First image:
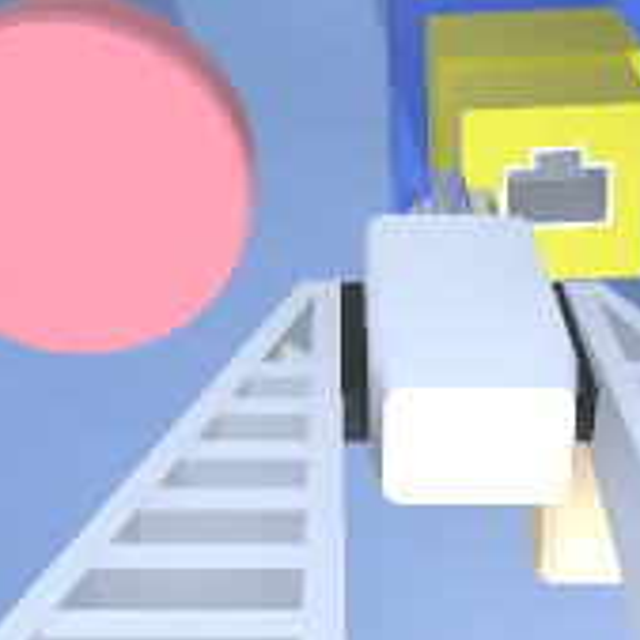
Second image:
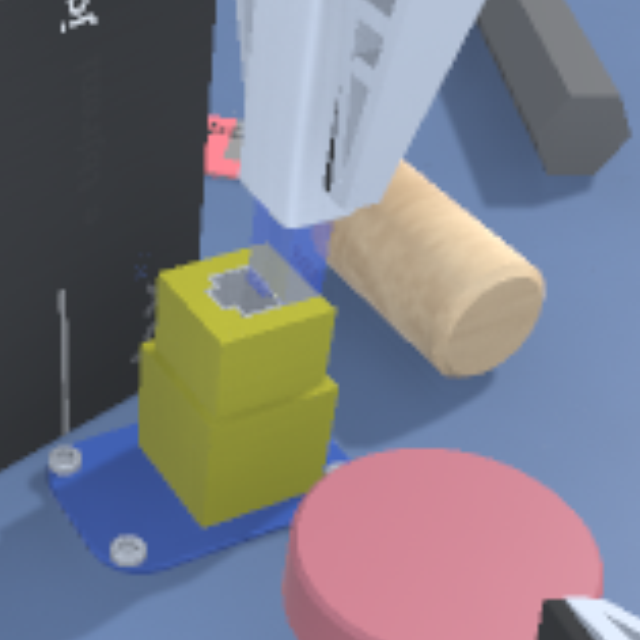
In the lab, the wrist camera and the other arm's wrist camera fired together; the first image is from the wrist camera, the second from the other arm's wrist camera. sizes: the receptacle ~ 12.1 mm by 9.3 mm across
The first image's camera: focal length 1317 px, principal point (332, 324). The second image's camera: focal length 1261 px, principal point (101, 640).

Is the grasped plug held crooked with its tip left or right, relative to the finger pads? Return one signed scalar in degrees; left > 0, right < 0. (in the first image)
0
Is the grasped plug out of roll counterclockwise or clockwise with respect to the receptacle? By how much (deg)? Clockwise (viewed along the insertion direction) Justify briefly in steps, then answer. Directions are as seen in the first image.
Across its tip, its midline runs from (386, 215) to (489, 215)
Matched to the receptacle, that would run from (386, 217) to (489, 213)
So it's rolled about 3° clockwise
So: Clockwise, 3 degrees
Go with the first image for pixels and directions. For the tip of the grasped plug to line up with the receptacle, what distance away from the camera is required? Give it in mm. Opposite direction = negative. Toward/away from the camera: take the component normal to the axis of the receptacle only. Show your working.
The first image: tip at (437, 215), receptacle at (557, 195)
The second image: tip at (284, 282), receptacle at (245, 291)
Let g be the gap along the axis, d the offset away from the first image's camera, and s the offset to the right in the first image
s ≈ -14.0 mm
In the first image it looks -3.1 mm out along the axis: 0.38 g + 0.92 d + 0.1 s = -3.1
In the second image it looks 1.8 mm out along the axis: 0.83 g + 0.42 d + 0.37 s = 1.8
Solving: g = 11.8 mm, d = -6.7 mm
So: 6.7
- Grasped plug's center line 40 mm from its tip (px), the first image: (467, 386)
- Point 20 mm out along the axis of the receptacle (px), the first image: (584, 261)
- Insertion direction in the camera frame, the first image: [0.01, -0.44, 0.90]
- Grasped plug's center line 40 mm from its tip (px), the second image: (317, 28)
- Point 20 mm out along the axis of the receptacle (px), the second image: (256, 185)
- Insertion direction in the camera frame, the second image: [0.00, 0.65, 0.76]
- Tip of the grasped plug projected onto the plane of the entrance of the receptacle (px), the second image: (276, 343)
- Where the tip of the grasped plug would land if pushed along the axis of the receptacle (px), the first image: (431, 179)
